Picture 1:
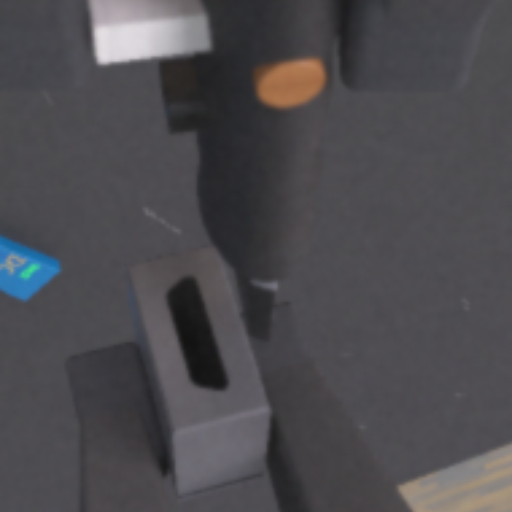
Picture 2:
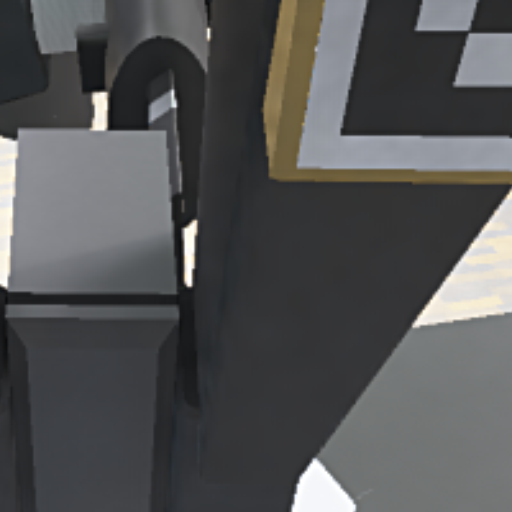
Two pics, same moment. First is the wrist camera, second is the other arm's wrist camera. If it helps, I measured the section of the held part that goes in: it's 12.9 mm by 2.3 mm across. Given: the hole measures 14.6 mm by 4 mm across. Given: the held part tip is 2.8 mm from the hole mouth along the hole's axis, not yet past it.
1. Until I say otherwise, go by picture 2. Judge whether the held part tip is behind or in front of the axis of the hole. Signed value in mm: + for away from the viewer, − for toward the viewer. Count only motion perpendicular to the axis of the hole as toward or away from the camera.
+2
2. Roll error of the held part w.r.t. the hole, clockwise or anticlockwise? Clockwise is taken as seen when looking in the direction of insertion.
clockwise
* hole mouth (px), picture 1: (195, 334)
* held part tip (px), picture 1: (249, 293)
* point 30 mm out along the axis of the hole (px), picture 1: (190, 183)
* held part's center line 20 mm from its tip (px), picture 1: (254, 193)
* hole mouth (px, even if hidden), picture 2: (92, 261)
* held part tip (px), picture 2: (171, 263)
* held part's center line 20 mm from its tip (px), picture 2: (163, 137)
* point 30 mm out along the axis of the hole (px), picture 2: (91, 76)
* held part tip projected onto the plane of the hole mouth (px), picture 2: (172, 283)
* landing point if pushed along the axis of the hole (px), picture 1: (248, 304)
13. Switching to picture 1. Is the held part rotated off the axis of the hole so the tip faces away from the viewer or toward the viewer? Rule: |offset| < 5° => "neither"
neither
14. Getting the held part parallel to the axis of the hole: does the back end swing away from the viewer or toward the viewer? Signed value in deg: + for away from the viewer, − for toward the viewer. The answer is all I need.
0.0
